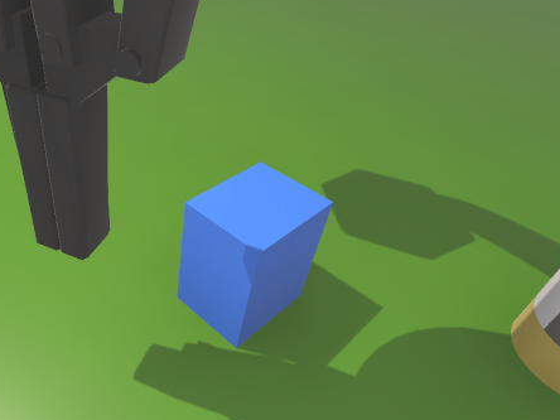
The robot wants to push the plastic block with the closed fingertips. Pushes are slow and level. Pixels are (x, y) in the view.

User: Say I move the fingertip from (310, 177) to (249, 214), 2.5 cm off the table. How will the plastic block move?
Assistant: It slides, and turns counterclockwise by about 20° (seen from above).
